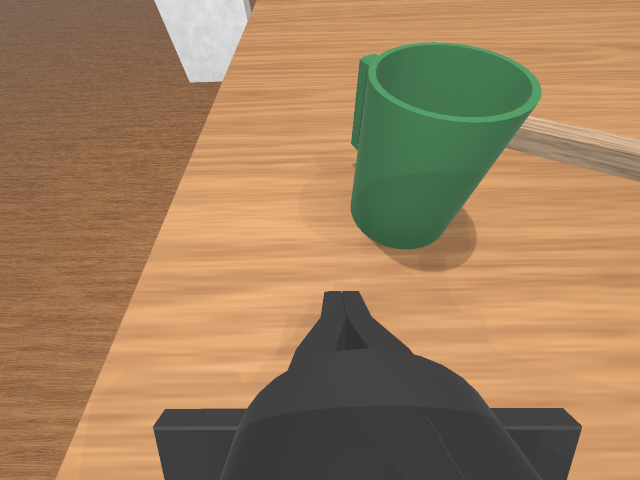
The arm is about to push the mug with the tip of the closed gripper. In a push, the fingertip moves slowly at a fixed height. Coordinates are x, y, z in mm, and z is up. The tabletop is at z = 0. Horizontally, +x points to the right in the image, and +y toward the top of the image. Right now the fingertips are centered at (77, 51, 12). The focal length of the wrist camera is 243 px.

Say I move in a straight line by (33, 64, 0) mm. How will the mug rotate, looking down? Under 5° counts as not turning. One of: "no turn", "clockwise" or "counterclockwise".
no turn
